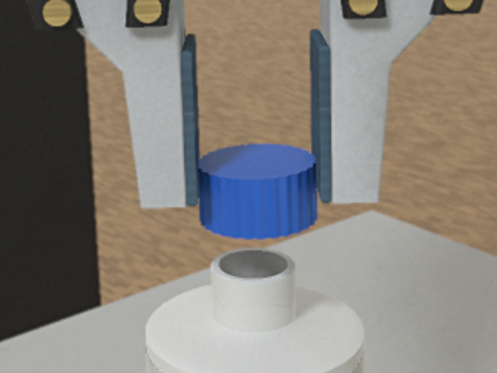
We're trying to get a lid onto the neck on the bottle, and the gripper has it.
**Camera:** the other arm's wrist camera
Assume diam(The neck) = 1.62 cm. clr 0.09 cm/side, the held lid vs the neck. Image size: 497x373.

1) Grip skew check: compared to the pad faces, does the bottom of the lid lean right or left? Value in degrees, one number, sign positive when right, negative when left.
1

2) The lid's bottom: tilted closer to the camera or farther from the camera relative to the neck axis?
Closer

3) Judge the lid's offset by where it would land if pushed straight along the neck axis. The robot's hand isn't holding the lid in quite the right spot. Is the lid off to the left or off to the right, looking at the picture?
It's off to the right.

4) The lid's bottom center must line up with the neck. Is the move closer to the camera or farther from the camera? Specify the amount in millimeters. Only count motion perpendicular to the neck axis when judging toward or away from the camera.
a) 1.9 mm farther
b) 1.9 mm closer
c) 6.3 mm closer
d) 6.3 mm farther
d

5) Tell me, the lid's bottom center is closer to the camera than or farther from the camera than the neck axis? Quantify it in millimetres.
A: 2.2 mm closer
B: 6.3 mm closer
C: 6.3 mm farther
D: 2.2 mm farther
B

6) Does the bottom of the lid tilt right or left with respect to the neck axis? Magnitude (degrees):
Right, 1 deg
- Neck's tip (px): (253, 264)
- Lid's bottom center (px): (258, 217)
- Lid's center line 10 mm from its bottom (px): (256, 166)
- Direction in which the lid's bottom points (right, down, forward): [0.07, 0.95, 0.30]
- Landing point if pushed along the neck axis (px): (259, 278)
